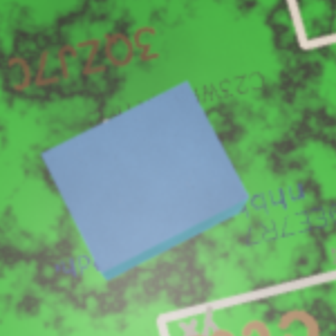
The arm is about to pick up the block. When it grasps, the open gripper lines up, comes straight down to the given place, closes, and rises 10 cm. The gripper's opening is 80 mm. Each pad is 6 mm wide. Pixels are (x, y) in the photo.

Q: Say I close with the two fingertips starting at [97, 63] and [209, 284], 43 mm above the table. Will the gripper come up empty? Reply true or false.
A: true
